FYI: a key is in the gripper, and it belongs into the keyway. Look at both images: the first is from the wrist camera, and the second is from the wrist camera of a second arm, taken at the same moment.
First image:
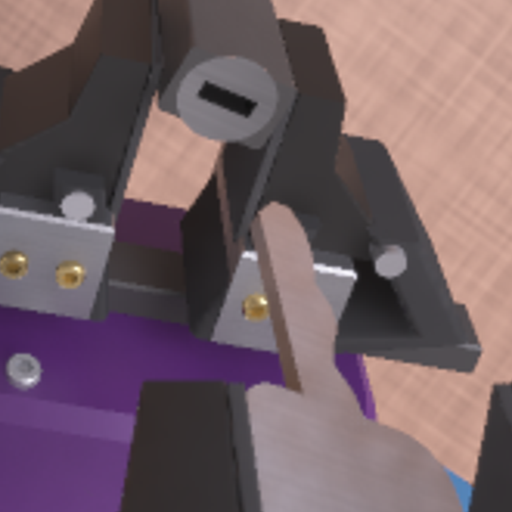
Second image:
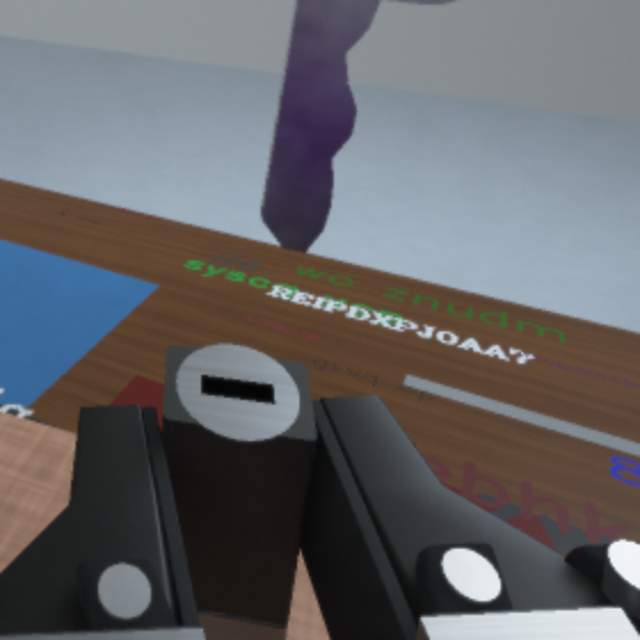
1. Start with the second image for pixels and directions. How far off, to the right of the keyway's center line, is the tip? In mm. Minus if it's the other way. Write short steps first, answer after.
Tip at (293, 244), keyway at (237, 389)
Gap along the axis ≈ 19.7 mm
Pushed straight in, it lands at (275, 392)
Its miss has a component of 38.4 px to the right
Scale that way ≈ 9.59 px/mm
Offset = 38.4 / 9.59 = 4.0 mm
So: +4.0
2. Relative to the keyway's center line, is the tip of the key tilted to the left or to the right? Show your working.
Tip at (293, 244)
20 mm back along its center line: (326, 66)
If it were straight, that would be at (316, 65)
The difference has a component of 10.7 px to the right
At about 11.44 px/mm, that's 10.7 / 11.44 = 0.9 mm
Its back end leans asin(0.9 / 20) = 3° that way, so its tip points to the left
So: Left
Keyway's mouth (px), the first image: (227, 99)
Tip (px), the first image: (276, 211)
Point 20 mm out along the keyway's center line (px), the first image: (244, 202)
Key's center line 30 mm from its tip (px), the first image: (337, 442)
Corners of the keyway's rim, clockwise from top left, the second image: (200, 374), (273, 384), (275, 404), (200, 394)
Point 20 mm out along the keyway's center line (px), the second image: (252, 238)
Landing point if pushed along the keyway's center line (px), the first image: (255, 109)
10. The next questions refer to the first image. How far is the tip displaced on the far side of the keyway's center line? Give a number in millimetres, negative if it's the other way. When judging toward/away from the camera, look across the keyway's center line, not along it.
+2.3
